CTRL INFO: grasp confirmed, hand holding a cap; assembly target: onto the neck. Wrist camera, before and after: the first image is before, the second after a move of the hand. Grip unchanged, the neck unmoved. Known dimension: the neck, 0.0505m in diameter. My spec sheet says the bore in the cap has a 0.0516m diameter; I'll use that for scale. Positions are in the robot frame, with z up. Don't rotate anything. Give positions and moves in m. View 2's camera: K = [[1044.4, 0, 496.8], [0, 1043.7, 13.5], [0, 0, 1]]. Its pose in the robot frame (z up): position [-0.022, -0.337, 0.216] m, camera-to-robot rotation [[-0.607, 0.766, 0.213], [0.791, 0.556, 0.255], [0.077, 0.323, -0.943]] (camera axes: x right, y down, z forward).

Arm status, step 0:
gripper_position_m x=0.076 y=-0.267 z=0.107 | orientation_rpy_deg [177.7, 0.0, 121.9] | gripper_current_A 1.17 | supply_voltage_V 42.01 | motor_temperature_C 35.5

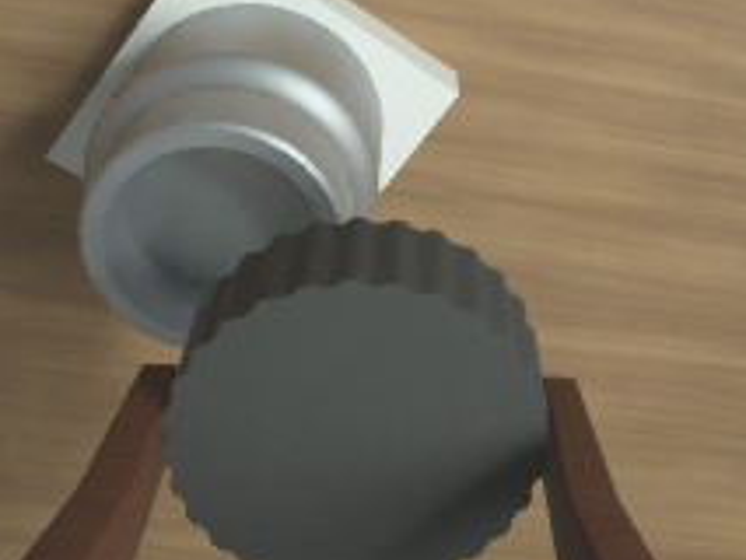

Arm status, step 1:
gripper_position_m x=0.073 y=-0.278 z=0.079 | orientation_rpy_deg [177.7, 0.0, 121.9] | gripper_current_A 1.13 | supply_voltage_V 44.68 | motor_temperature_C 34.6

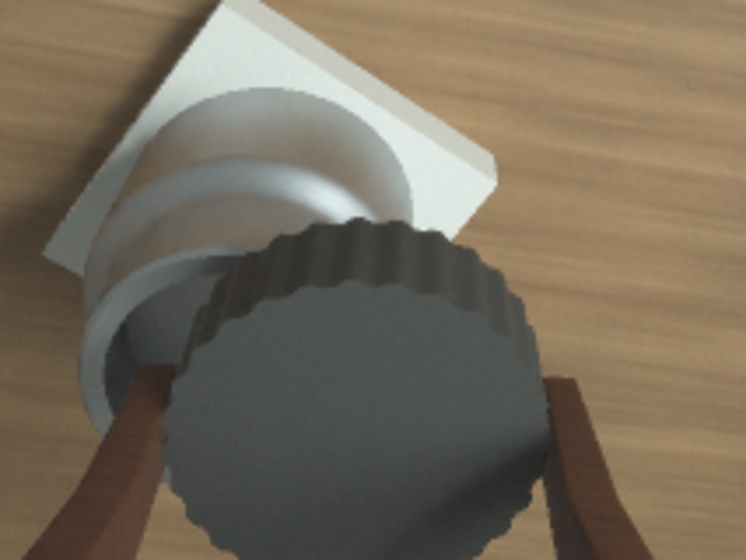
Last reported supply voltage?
44.68 V
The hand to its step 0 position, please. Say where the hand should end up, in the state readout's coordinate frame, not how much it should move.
x=0.076 y=-0.267 z=0.107
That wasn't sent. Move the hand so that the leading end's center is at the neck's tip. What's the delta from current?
x=0.018 y=-0.015 z=-0.006
